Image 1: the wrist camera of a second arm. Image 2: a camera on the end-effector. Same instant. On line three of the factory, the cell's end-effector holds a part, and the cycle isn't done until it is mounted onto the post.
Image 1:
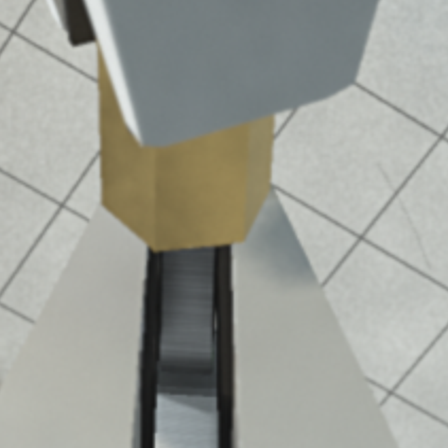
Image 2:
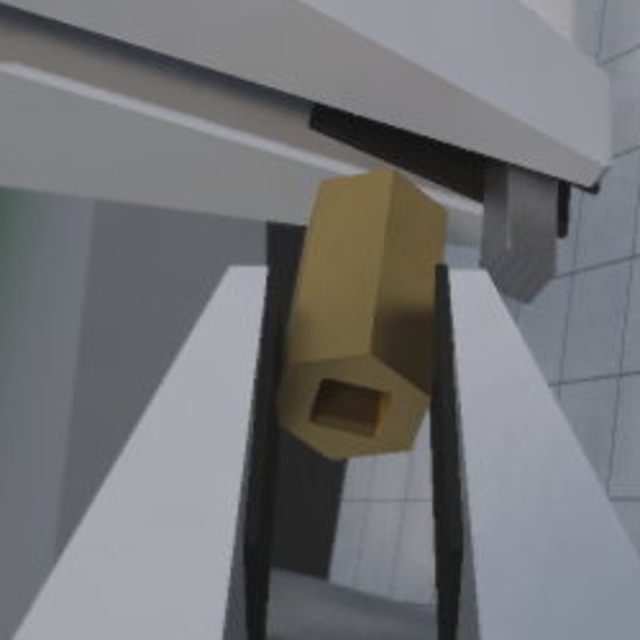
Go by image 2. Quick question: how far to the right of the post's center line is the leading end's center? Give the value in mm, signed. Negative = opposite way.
-15.5

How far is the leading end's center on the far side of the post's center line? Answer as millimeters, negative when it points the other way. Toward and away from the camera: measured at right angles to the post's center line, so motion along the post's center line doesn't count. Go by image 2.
-6.8

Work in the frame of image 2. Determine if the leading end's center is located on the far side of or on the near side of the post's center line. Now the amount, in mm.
near side, 6.8 mm

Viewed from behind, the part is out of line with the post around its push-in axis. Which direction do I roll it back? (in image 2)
Clockwise

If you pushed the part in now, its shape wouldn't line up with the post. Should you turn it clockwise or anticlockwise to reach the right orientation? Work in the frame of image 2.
Turn it clockwise.
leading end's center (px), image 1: (186, 199)
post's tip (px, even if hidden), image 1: (193, 95)
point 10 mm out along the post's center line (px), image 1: (195, 12)
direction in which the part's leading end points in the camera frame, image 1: [-0.02, 0.86, 0.51]
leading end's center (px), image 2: (376, 220)
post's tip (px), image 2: (517, 277)
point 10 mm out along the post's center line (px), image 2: (516, 346)
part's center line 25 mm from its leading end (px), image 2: (350, 403)
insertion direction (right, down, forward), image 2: [0.10, -0.60, 0.79]
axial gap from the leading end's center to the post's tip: 0.2 mm
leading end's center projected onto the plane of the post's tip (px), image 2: (376, 219)
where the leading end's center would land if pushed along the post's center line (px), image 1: (186, 201)

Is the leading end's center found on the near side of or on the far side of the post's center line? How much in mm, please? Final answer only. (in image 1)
near side, 16.9 mm

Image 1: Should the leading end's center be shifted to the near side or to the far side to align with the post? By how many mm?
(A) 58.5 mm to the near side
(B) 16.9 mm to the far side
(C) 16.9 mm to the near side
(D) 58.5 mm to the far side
B
